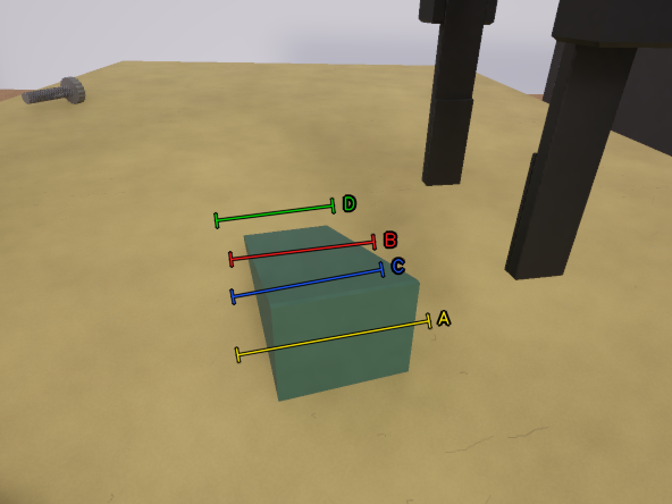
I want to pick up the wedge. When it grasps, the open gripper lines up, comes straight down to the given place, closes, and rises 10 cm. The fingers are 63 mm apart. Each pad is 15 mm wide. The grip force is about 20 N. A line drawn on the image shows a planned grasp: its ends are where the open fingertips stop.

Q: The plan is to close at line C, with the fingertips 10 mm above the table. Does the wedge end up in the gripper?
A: Yes.
